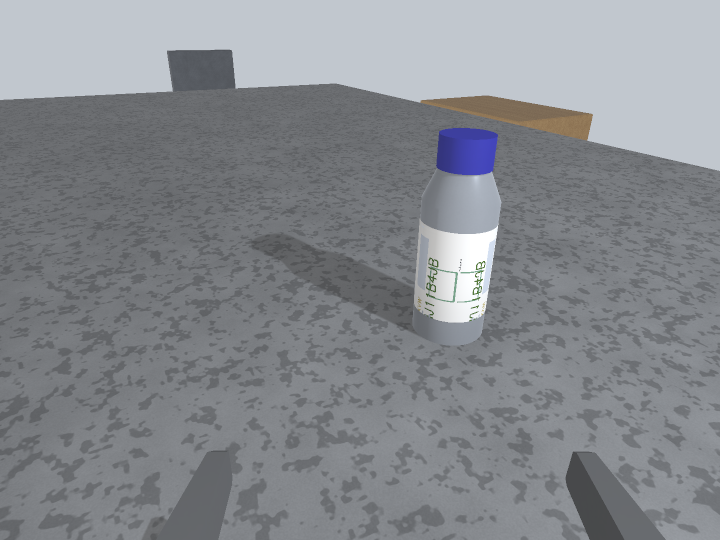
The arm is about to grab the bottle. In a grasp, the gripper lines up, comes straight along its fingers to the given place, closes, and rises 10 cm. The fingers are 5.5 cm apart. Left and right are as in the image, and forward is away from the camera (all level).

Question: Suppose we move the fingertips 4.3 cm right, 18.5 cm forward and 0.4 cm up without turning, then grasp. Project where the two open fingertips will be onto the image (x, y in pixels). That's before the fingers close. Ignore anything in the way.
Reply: (405, 158) and (515, 159)

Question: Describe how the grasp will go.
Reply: It's held firmly, and lifts cleanly.
